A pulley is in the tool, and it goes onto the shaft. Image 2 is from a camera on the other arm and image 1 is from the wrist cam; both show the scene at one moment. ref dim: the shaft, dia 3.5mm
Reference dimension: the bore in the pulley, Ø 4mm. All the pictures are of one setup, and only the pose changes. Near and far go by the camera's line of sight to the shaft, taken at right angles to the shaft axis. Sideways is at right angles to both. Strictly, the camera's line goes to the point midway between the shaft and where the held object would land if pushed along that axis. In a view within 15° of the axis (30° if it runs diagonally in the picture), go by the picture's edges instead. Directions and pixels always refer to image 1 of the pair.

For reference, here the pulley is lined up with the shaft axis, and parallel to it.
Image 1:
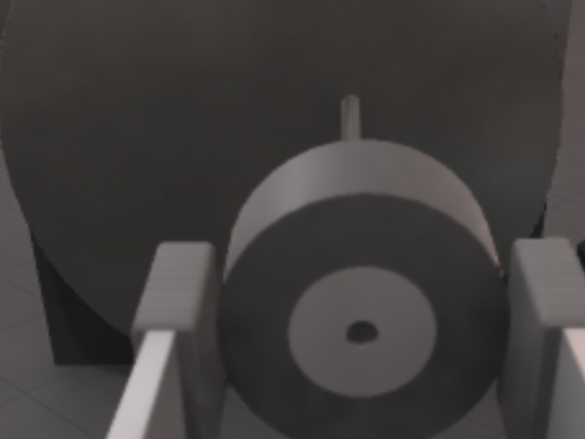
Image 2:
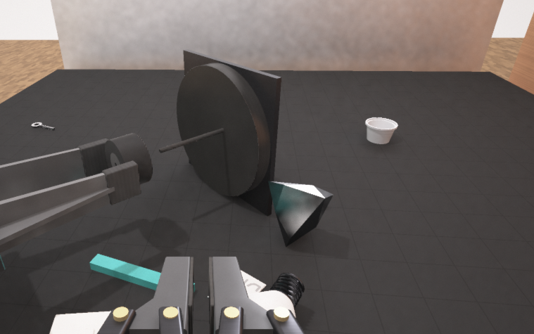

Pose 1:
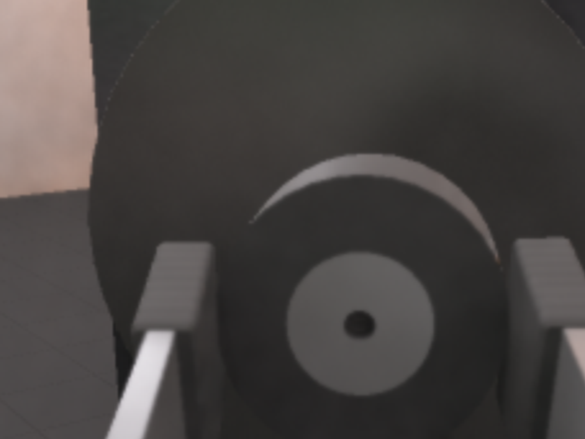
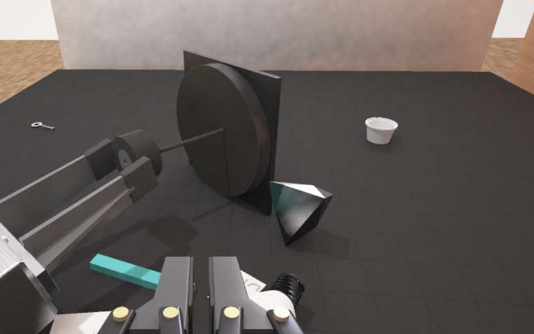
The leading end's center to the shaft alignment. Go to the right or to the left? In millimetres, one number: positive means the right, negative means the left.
0.9
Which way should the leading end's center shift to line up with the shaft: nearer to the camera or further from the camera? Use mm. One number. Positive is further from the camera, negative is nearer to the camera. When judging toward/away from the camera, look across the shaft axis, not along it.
0.6
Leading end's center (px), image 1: (367, 287)
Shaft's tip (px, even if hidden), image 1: (380, 277)

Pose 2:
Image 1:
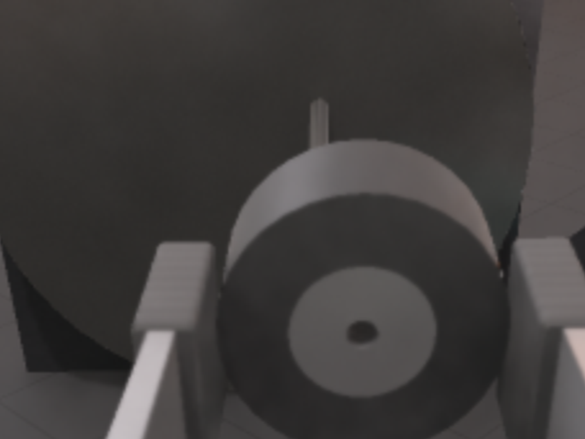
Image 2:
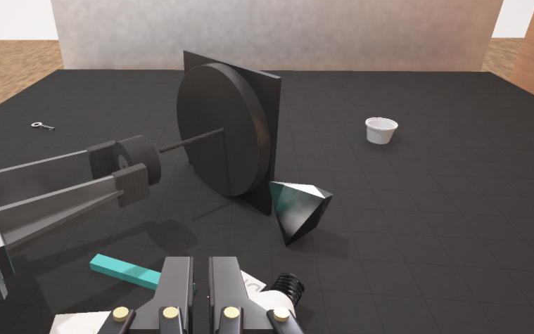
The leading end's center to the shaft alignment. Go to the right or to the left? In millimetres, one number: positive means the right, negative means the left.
-6.2
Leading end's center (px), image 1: (358, 268)
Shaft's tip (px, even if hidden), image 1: (315, 230)

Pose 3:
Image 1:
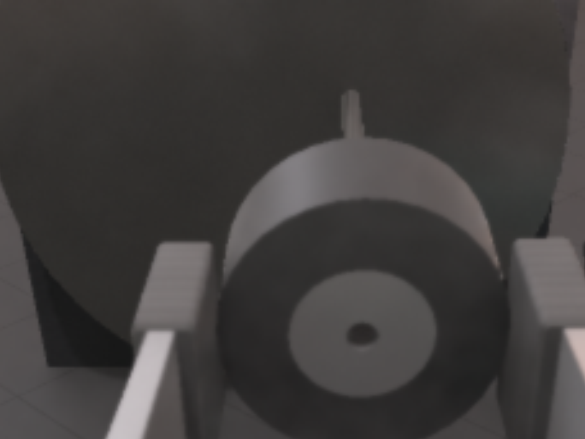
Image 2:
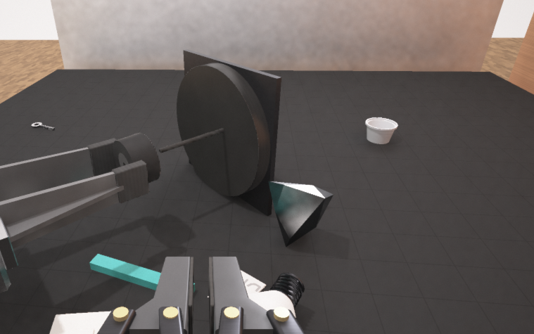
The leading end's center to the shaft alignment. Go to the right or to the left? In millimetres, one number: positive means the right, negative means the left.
0.3
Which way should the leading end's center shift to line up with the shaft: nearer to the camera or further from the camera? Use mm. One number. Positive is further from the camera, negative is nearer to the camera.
-1.3
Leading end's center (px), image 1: (358, 264)
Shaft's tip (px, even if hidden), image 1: (358, 226)

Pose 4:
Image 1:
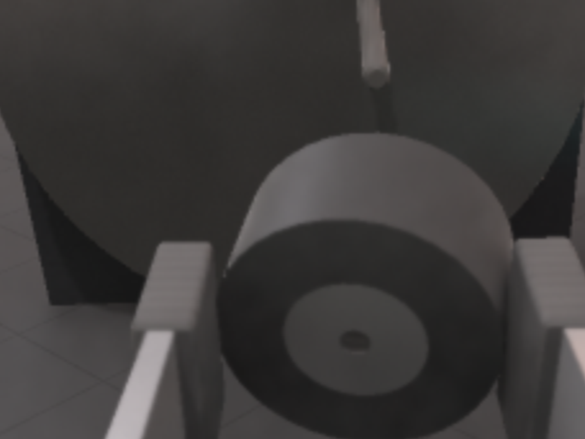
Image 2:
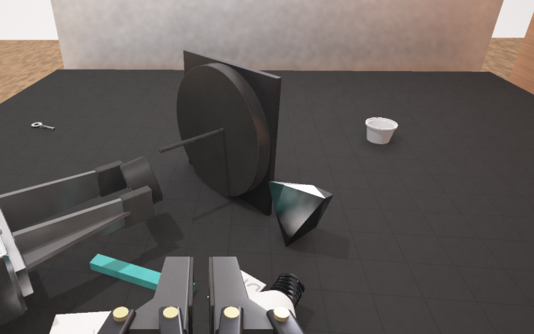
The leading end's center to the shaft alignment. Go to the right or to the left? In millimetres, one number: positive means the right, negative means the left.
2.1
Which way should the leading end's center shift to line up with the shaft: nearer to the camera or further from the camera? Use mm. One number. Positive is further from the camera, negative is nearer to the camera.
-20.5
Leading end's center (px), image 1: (378, 250)
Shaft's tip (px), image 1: (376, 79)

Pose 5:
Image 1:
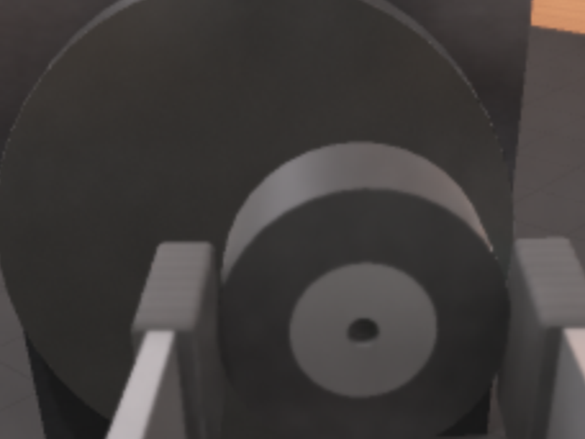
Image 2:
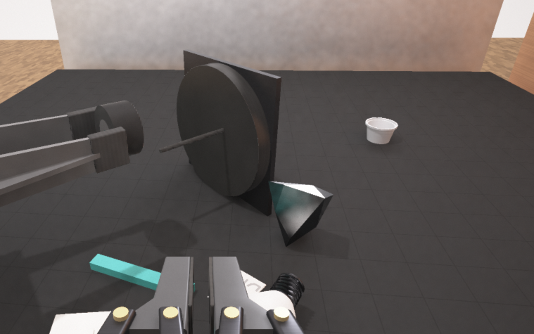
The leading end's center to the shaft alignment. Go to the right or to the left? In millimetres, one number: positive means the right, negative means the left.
-4.4
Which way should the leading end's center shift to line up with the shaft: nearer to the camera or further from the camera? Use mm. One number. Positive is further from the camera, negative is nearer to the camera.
24.9
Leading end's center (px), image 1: (354, 272)
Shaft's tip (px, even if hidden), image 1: (335, 357)
